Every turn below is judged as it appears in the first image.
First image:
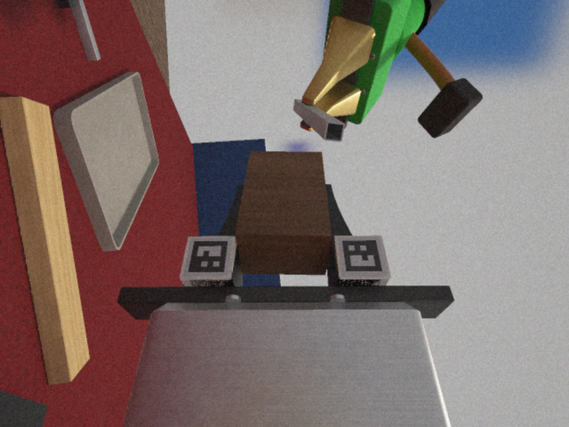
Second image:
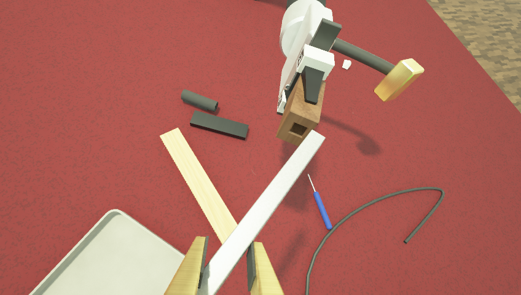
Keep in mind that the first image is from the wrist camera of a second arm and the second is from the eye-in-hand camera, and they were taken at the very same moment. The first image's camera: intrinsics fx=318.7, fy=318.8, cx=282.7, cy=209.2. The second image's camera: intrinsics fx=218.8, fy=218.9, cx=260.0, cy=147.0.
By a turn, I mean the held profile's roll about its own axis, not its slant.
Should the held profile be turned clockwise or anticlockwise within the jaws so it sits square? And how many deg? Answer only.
11° anticlockwise

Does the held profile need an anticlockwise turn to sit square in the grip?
Yes
